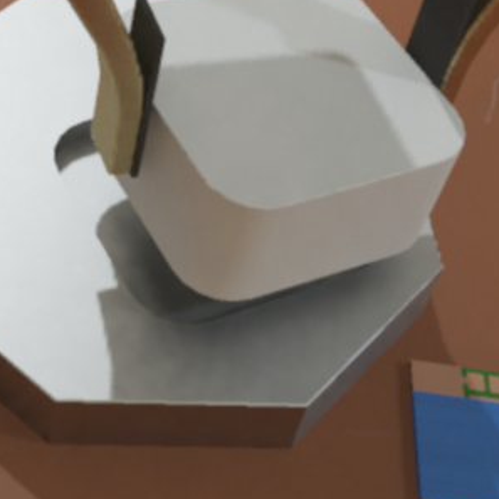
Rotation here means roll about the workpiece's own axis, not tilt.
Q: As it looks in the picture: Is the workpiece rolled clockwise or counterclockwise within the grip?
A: Counterclockwise
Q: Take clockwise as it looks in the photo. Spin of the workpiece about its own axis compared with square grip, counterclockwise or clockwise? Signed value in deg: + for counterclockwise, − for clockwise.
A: 9
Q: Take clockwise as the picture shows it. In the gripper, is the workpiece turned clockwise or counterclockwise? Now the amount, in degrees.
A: Counterclockwise, 9 deg
